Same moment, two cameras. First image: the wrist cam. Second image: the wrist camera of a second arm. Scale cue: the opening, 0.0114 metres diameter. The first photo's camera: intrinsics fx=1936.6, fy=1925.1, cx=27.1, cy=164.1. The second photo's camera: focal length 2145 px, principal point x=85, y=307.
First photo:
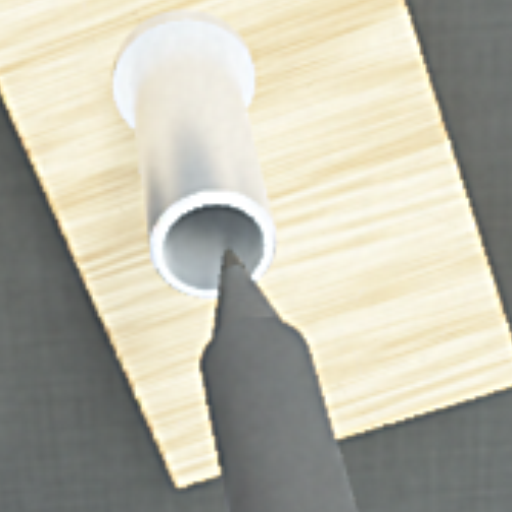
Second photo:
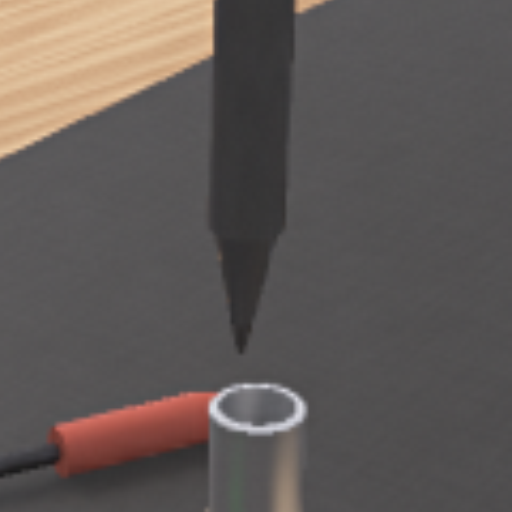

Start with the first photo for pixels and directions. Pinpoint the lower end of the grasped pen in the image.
x=228, y=253
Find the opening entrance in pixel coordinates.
x=213, y=247
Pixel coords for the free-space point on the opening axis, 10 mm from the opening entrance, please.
x=222, y=298
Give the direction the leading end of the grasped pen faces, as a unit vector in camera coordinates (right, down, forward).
[-0.04, -0.50, 0.87]
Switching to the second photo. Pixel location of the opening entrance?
x=257, y=406
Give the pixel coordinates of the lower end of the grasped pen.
x=240, y=351
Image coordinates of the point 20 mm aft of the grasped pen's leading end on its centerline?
x=246, y=224
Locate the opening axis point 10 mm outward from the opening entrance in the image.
x=258, y=344
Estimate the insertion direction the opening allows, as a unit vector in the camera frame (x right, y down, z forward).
[0.02, 0.89, 0.45]
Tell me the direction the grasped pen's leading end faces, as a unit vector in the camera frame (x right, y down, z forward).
[0.00, 0.90, 0.43]
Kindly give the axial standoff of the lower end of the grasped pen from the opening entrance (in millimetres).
7.2
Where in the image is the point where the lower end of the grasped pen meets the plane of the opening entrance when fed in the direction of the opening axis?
x=240, y=395
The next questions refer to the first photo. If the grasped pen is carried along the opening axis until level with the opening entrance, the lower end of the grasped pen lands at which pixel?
x=221, y=217
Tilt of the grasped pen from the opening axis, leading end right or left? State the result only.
Left
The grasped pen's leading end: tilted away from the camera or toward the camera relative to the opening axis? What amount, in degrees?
0°
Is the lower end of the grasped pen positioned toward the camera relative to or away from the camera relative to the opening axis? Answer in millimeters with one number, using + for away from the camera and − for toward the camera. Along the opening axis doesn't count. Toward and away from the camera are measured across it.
-3.6
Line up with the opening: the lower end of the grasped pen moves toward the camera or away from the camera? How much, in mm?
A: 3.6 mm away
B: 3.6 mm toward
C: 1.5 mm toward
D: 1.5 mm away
A
